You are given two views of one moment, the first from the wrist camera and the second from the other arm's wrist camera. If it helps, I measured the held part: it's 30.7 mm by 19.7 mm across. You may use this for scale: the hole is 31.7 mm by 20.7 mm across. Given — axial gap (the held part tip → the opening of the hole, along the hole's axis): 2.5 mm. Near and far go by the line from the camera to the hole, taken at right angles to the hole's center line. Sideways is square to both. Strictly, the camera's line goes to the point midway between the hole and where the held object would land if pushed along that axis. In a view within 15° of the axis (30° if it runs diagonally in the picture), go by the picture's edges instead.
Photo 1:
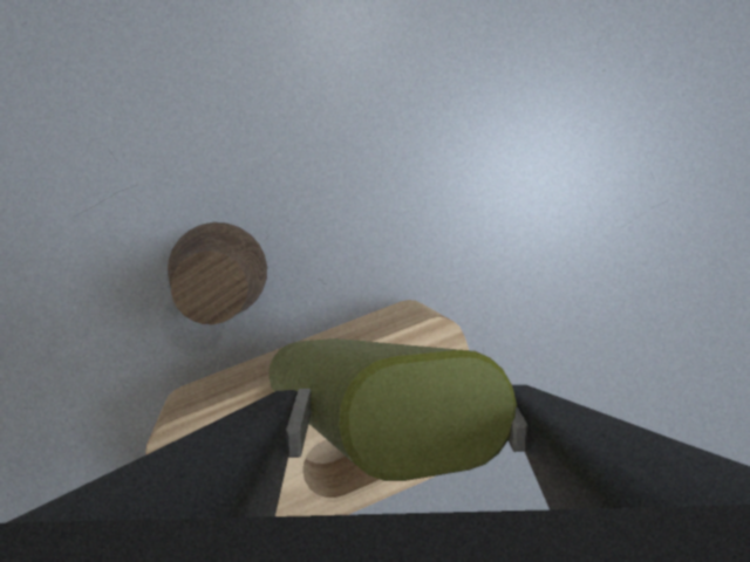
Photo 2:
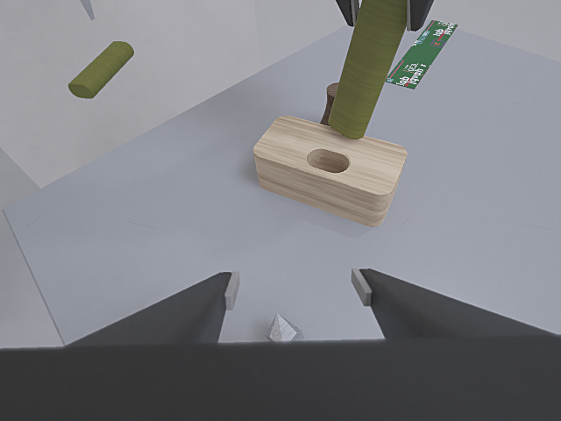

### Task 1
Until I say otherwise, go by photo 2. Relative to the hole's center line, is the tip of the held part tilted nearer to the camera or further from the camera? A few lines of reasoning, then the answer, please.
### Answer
Tip at (345, 128)
50 mm back along its center line: (366, 65)
If it were straight, that would be at (352, 67)
The difference has a component of 4.0 px further from the camera
At about 0.82 px/mm, that's 4.0 / 0.82 = 4.9 mm
Its tail end leans asin(4.9 / 50) = 6° that way, so its tip points nearer to the camera
=> Nearer
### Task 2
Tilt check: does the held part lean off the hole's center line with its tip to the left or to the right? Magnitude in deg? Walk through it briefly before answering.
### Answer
Tip at (345, 128)
50 mm back along its center line: (366, 65)
If it were straight, that would be at (352, 67)
The difference has a component of 14.6 px to the right
At about 1.56 px/mm, that's 14.6 / 1.56 = 9.4 mm
Its tail end leans asin(9.4 / 50) = 11° that way, so its tip points to the left
=> Left, 11 deg
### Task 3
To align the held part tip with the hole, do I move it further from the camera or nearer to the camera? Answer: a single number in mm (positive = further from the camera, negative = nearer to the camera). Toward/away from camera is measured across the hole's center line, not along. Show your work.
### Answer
Photo 2: tip at (345, 128), hole at (327, 159)
Photo 1: tip at (317, 371), hole at (350, 462)
Let g be the gap along the axis, d the offset away from photo 2's camera, and s the offset to the right in photo 2
s ≈ 11.2 mm
In photo 2 it looks 23.9 mm out along the axis: 0.72 g + 0.7 d - 0.02 s = 23.9
In photo 1 it looks -29.5 mm out along the axis: 0.44 g - 0.86 d - 0.28 s = -29.5
Solving: g = 2.5 mm, d = 31.9 mm
=> -31.9
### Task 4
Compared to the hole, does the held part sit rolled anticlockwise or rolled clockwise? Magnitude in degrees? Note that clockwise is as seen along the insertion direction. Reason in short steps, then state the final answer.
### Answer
Across its tip, its midline runs from (331, 120) to (360, 138)
Matched to the hole, that would run from (329, 122) to (362, 135)
So it's rolled about 17° clockwise
=> Clockwise, 17 deg
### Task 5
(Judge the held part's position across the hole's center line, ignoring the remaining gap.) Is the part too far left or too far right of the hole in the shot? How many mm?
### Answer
Right, 11.2 mm
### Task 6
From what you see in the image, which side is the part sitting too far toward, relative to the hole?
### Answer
The right
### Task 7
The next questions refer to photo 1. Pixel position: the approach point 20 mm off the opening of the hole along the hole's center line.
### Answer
(361, 491)
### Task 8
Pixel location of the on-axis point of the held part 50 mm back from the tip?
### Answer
(359, 386)
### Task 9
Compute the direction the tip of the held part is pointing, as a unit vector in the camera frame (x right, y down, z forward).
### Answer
[-0.29, 0.07, 0.95]
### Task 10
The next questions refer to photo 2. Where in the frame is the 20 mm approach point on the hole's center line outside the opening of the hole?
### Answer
(329, 138)
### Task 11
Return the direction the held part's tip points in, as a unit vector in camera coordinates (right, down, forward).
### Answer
[-0.13, 0.65, 0.75]
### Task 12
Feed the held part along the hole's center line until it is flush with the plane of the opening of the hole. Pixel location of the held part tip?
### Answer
(345, 131)
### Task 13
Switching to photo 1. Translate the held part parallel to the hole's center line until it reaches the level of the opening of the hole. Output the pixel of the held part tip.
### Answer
(316, 369)
